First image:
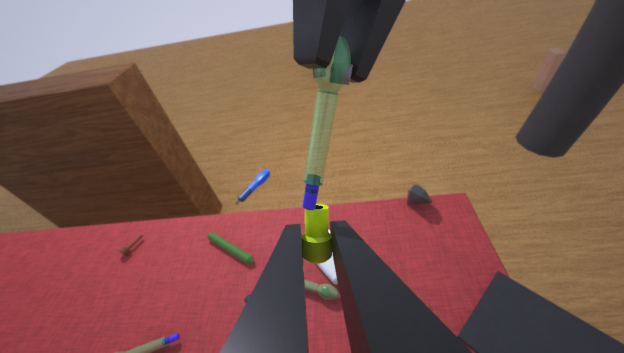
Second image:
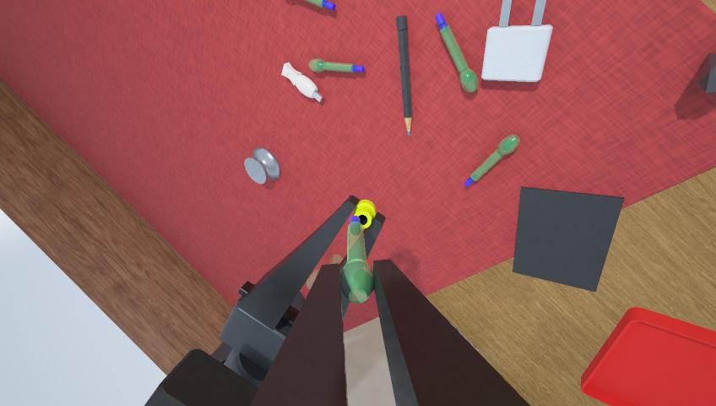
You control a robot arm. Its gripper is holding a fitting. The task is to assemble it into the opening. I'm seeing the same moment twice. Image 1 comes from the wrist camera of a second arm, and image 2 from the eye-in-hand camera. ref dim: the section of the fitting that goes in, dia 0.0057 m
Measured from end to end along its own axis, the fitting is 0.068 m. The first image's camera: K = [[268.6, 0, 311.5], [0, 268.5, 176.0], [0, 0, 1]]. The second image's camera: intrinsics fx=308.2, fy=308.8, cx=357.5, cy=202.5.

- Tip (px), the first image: (308, 207)
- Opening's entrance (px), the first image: (316, 207)
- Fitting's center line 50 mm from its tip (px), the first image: (328, 88)
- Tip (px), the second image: (355, 219)
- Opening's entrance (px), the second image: (362, 220)
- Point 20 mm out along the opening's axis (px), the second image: (359, 231)
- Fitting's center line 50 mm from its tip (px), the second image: (356, 268)
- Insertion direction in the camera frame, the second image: [0.10, -0.23, 0.97]
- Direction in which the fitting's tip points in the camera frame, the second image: [-0.02, -0.35, 0.94]
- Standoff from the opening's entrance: 1 mm
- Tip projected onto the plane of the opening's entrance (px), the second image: (355, 219)
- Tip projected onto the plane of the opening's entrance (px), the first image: (308, 208)
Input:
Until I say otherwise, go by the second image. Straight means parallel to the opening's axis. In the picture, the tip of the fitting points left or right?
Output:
left
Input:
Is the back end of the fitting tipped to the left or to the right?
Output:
right
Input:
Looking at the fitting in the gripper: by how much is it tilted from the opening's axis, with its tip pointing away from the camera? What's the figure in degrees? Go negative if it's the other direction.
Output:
-5
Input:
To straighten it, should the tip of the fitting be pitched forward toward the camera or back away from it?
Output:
The tip should be pitched back away from the camera.
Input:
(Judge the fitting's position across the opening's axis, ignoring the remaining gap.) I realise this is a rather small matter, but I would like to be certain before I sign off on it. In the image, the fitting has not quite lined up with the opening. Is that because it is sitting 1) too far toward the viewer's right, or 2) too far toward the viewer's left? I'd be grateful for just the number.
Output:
2
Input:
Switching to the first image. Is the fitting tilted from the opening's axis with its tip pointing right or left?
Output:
Left
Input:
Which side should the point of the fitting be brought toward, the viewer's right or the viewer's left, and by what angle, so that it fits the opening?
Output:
The viewer's right, 10°
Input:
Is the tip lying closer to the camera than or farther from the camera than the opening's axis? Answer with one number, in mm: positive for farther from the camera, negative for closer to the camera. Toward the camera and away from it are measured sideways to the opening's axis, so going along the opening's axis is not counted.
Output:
-2
